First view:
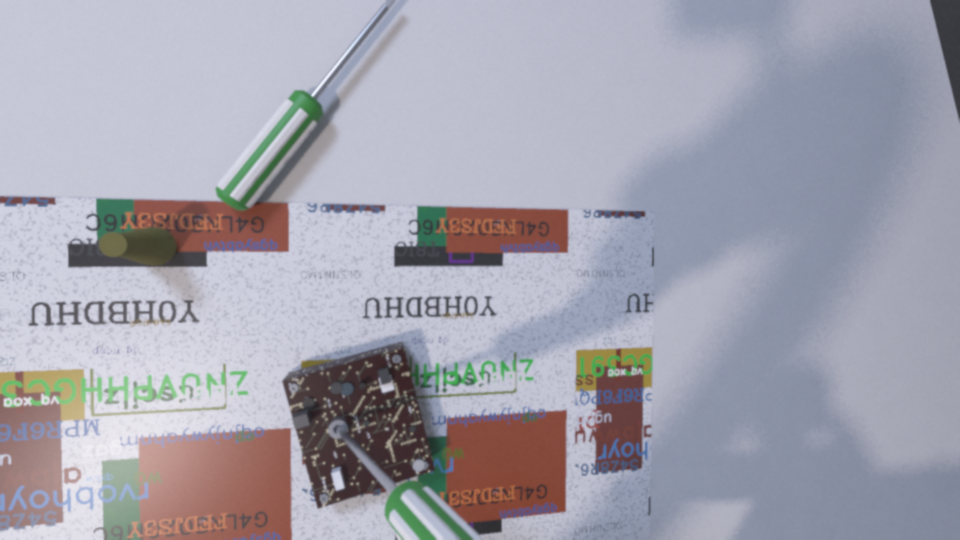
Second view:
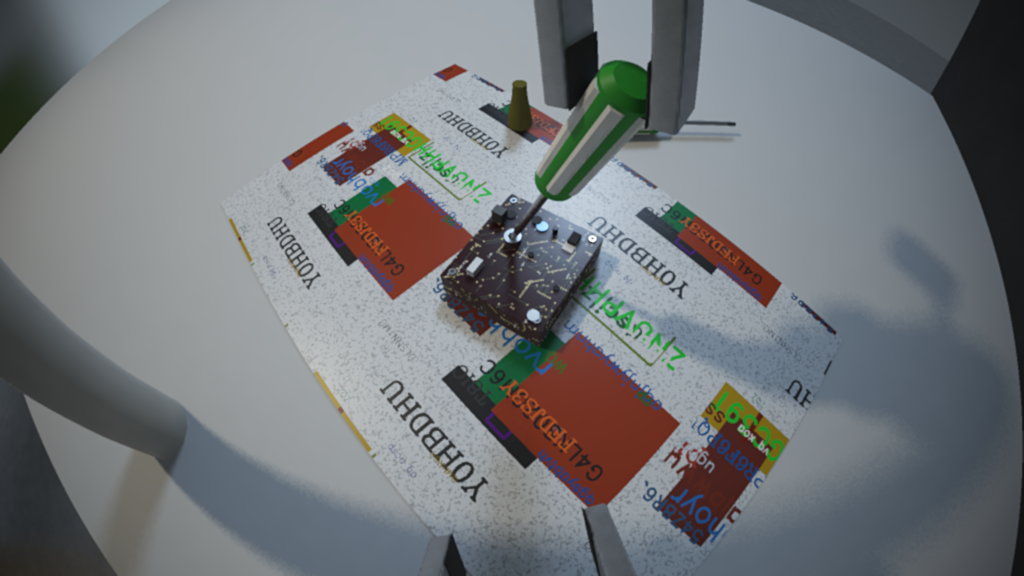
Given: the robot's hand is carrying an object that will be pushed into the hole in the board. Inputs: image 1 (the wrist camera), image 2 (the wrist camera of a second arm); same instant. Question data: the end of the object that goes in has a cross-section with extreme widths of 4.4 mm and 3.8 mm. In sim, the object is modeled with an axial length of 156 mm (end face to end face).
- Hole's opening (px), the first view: [338, 429]
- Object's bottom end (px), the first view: [339, 430]
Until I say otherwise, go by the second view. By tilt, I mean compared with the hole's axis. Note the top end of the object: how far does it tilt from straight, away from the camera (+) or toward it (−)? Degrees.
-21°
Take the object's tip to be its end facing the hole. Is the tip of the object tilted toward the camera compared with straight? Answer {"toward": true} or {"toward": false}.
{"toward": false}
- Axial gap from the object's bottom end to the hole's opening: 0.9 mm
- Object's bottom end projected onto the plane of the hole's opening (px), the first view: [340, 429]
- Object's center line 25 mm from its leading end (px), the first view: [355, 447]
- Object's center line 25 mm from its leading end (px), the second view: [523, 223]
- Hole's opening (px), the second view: [512, 235]
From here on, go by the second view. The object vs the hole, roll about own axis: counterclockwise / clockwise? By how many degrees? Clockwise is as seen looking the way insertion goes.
Unclear from this view: somewhere between 4° clockwise and 26° counterclockwise. I'd look again from closer, or from another side.
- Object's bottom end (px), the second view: [513, 236]
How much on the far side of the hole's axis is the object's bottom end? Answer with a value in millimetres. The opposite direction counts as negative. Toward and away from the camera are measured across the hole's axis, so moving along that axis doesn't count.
-0.8
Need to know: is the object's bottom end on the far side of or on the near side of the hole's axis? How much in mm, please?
Near side, 0.8 mm
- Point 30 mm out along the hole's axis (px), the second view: [511, 202]
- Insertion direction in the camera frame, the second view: [0.02, 0.52, 0.86]
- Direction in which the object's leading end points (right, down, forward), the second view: [-0.21, 0.18, 0.96]
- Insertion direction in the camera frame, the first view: [-0.19, -0.03, 0.98]
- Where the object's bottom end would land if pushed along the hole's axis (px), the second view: [513, 237]
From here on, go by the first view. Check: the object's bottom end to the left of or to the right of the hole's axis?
Right
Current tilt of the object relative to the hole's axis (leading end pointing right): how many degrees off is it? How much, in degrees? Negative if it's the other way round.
-24
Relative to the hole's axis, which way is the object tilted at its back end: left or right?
Right
